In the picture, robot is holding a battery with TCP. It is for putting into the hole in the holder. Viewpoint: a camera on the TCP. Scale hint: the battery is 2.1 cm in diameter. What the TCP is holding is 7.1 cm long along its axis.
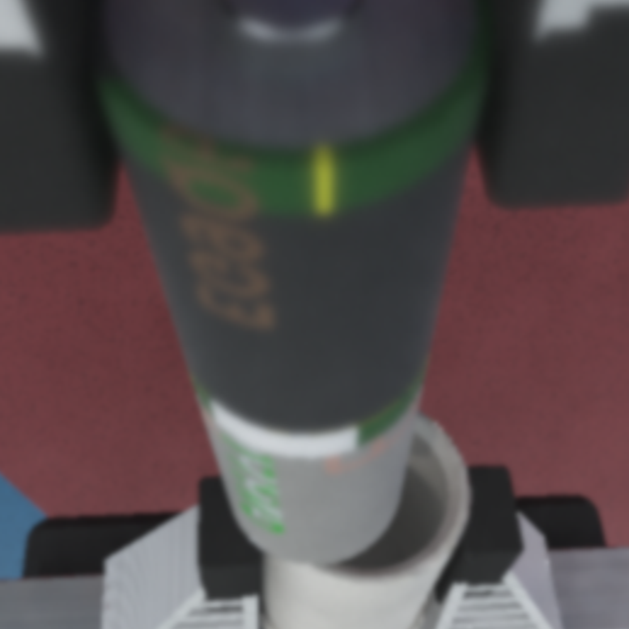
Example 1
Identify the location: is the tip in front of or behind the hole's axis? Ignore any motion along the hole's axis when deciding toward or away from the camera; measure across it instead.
In front

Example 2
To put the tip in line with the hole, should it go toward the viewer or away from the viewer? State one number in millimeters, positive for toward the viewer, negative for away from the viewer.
-2.4

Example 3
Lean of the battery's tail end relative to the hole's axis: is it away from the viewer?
No

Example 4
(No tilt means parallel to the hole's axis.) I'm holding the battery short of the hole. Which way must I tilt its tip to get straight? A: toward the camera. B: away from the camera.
A

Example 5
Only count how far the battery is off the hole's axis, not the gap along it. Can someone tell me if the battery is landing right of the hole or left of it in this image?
It's landing left of it.

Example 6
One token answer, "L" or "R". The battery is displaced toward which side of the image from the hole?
L
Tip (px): (315, 481)
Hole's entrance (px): (367, 483)
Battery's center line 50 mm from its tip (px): (303, 237)
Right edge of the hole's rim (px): (450, 500)
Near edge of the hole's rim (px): (352, 563)
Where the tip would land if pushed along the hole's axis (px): (314, 490)
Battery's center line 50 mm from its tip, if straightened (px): (354, 202)
